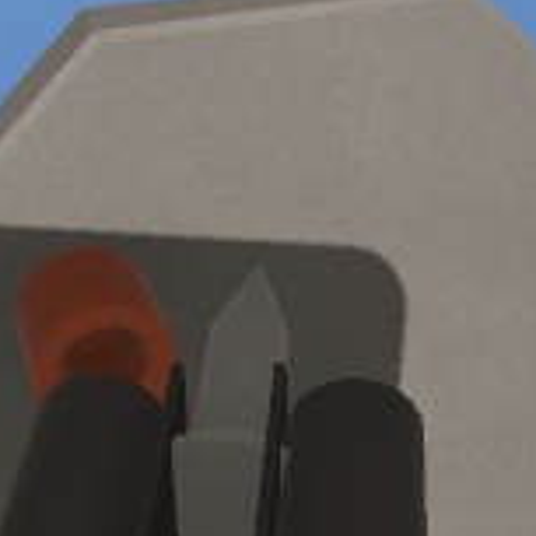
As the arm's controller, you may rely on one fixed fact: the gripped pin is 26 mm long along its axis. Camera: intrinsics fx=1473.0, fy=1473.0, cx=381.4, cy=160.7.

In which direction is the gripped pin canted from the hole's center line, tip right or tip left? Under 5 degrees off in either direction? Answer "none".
Right
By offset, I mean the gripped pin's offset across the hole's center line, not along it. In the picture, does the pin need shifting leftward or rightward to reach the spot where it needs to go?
It needs shifting leftward.
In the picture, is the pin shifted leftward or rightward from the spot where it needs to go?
It's shifted rightward.
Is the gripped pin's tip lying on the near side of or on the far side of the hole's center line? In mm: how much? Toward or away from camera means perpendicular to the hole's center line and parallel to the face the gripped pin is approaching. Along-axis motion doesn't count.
Near side, 6.2 mm
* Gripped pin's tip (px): [259, 271]
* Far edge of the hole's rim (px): [122, 401]
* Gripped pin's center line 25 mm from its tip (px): [225, 506]
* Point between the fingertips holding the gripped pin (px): [233, 445]
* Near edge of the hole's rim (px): [89, 336]
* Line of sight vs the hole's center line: 34 degrees
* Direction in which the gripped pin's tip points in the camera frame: [0.01, -0.49, 0.87]
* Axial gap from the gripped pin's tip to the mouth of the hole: 6.2 mm
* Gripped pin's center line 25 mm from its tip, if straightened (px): [375, 469]
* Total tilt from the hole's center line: 21 degrees
